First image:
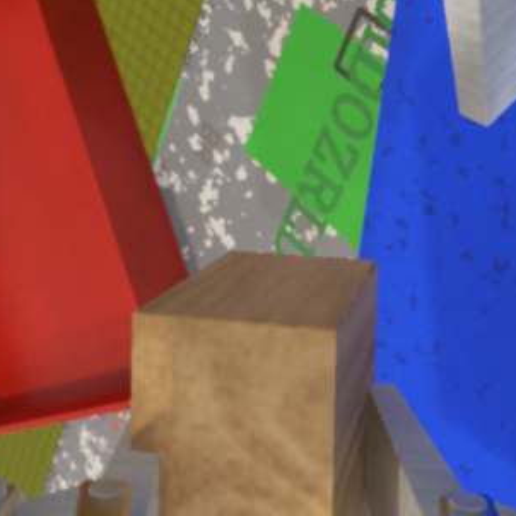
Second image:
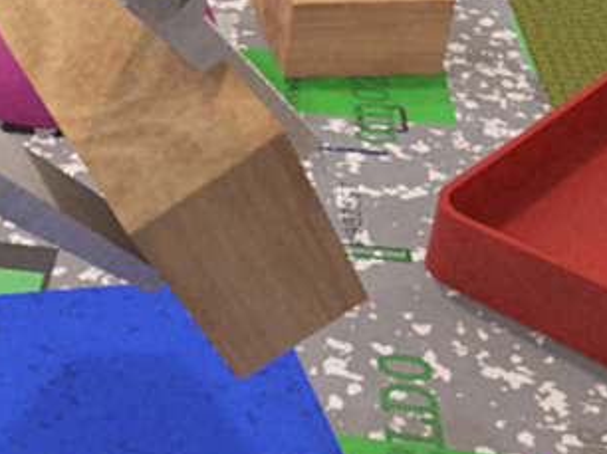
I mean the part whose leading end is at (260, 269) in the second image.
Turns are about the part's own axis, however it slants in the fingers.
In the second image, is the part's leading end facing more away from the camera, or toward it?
Toward
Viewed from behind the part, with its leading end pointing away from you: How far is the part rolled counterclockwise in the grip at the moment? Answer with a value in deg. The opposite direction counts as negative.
14
